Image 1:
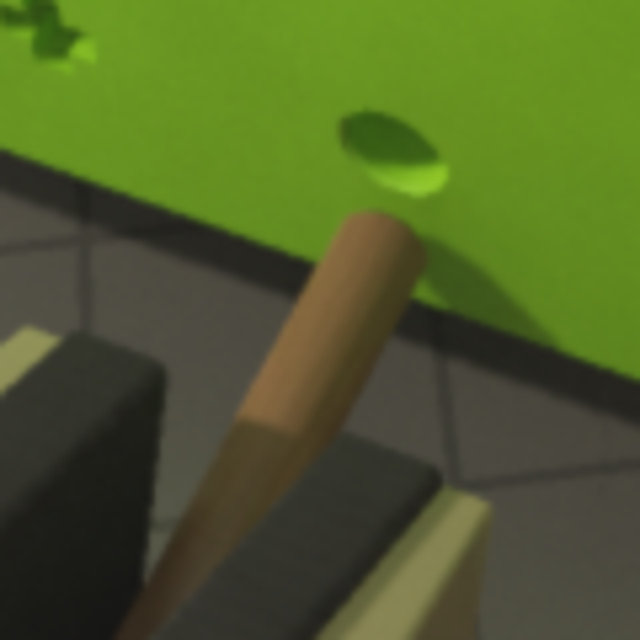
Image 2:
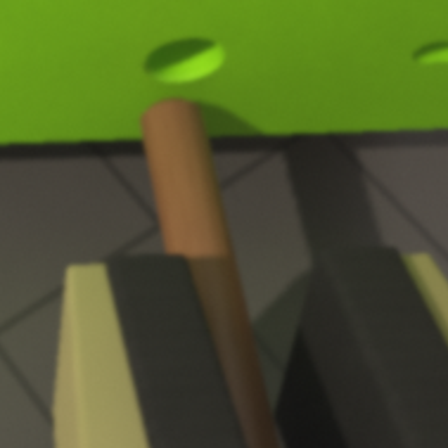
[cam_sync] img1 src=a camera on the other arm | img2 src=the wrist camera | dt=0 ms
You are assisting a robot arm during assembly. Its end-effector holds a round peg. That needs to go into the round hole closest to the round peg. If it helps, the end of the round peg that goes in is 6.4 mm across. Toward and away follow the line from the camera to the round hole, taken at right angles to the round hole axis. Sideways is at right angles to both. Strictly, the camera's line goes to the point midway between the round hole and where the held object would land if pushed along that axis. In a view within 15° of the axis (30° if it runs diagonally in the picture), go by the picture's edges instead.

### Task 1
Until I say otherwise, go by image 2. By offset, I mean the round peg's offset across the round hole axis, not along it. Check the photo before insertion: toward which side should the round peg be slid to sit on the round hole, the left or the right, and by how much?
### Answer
The right, 2.2 mm
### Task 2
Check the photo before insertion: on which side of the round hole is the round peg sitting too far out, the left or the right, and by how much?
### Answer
The left, 2.2 mm
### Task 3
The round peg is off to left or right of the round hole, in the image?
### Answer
Left
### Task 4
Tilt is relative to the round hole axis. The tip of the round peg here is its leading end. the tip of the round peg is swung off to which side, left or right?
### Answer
left
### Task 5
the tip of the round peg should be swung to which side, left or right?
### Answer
right
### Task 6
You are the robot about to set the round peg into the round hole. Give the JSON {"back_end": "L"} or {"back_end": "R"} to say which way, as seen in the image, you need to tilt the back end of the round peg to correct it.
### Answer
{"back_end": "L"}
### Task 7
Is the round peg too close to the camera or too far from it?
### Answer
Too far
